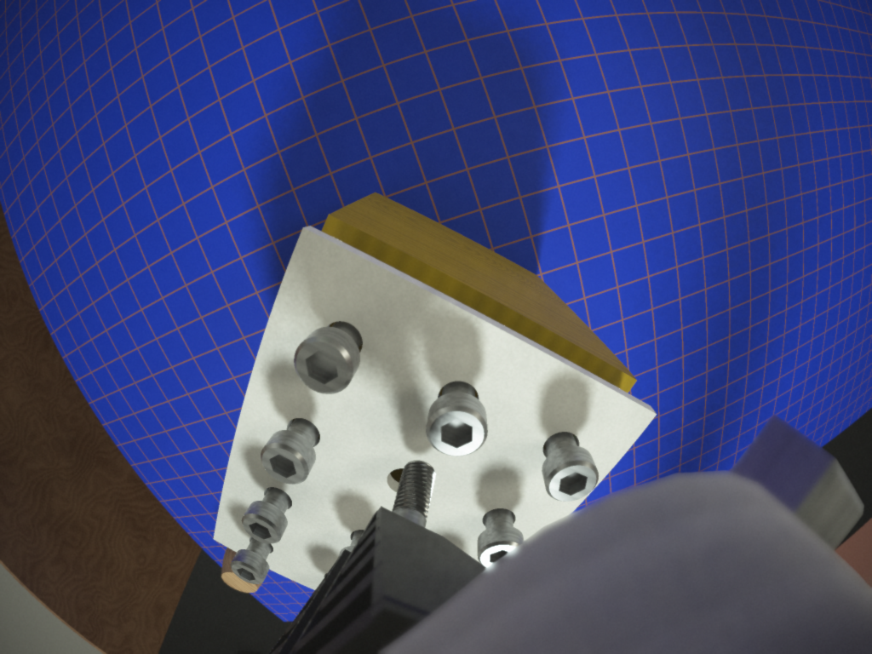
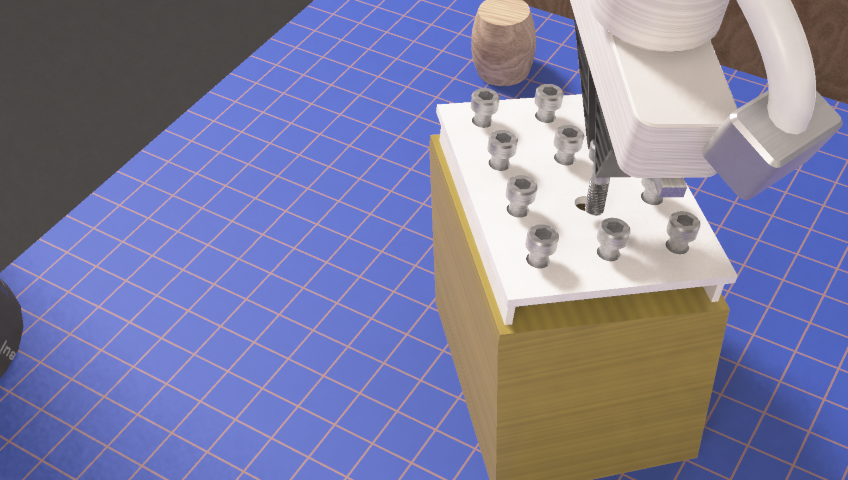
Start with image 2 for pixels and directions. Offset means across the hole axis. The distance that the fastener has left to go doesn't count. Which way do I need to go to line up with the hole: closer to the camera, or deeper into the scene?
Deeper into the scene.

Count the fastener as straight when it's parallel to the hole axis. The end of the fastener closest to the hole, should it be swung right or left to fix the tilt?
It should be swung left.

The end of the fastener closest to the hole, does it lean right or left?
It leans right.

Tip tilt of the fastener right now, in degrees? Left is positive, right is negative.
-2°

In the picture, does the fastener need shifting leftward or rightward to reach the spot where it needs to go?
It needs shifting leftward.

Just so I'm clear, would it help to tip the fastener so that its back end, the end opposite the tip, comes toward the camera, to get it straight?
Yes

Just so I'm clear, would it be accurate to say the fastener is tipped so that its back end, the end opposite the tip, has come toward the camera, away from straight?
No
